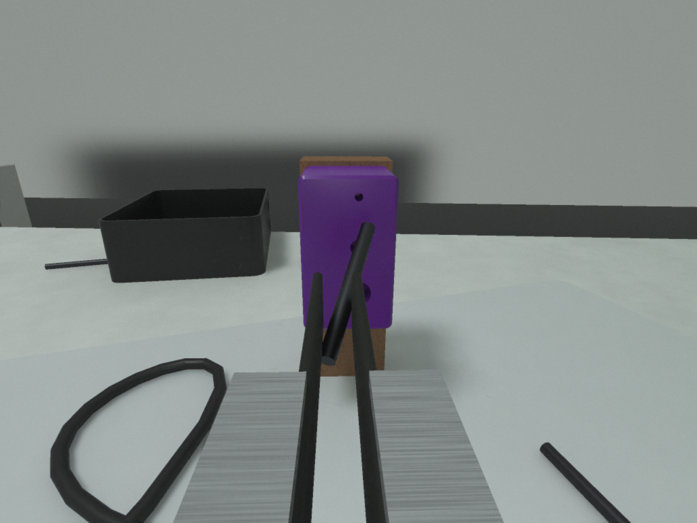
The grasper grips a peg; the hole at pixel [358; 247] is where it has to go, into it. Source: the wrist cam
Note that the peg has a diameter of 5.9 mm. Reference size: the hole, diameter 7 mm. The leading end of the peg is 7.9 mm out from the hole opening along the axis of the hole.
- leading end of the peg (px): (368, 227)
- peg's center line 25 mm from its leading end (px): (353, 274)
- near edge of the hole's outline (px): (356, 240)
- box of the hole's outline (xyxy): [350, 239, 366, 255]
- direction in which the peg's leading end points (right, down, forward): [0.24, -0.73, 0.63]
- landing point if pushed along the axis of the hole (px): (366, 222)

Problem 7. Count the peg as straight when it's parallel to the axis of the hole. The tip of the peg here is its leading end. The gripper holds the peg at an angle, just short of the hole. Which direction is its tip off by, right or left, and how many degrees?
Right, 21.7 degrees

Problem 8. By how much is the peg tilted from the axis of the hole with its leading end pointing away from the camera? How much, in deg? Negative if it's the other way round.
-25.7

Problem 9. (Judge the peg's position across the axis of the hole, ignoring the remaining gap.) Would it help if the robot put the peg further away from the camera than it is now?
Yes

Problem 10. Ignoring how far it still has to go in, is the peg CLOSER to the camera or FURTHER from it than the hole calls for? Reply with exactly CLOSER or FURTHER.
CLOSER

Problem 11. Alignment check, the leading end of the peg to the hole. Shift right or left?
left

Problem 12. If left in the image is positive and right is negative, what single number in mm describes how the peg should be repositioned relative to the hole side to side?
+6 mm
